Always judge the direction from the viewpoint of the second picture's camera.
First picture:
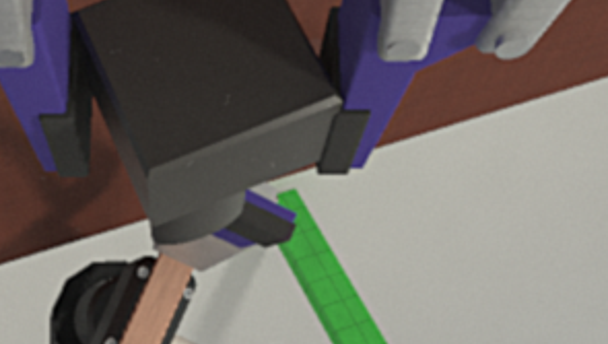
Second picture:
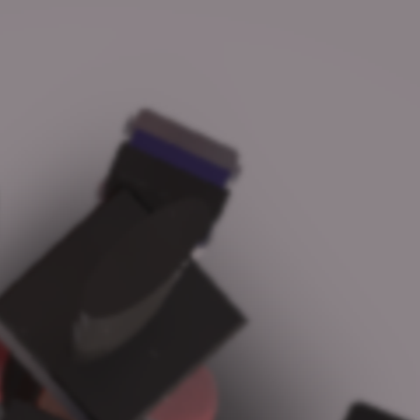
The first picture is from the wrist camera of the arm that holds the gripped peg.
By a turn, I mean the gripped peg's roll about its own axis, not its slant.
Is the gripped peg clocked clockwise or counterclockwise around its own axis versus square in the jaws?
clockwise
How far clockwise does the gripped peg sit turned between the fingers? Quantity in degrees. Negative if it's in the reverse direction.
23.8
